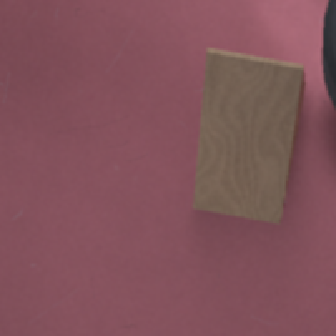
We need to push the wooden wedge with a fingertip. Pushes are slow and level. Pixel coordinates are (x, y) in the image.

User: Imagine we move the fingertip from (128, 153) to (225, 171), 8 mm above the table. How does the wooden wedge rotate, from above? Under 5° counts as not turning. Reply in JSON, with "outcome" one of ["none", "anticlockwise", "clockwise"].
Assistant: {"outcome": "anticlockwise"}
